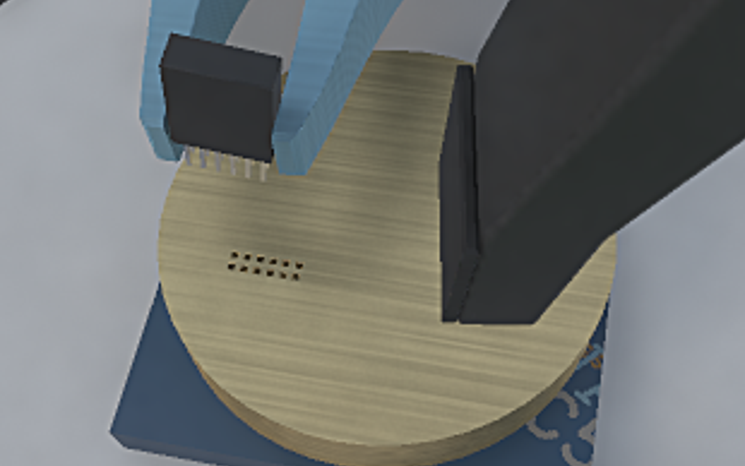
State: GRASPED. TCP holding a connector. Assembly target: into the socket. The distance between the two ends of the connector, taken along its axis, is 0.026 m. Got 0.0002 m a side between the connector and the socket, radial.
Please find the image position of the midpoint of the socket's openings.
(265, 265)
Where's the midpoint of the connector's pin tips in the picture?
(228, 165)
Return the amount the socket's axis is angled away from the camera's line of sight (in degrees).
31
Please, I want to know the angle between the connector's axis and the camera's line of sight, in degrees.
34
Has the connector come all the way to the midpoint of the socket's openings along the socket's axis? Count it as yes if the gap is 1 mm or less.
no
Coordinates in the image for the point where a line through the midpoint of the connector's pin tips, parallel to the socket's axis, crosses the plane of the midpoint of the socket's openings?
(249, 235)
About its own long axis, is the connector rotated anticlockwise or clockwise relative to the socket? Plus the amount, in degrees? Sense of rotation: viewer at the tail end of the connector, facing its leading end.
1° anticlockwise
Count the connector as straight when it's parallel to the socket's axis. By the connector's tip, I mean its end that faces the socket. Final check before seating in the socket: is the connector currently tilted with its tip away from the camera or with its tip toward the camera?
It is tilted with its tip 5° away from the camera.
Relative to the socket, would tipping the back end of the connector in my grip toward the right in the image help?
No
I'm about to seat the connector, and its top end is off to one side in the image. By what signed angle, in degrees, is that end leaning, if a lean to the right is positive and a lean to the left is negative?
8°
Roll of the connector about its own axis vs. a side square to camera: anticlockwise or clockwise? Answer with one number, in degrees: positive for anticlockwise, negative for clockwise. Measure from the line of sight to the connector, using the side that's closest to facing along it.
-17
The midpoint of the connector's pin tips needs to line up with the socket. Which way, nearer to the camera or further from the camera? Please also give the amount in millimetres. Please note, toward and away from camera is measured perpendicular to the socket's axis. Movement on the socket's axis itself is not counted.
7 mm nearer
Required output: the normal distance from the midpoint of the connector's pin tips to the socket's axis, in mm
7
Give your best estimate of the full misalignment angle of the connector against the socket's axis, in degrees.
9
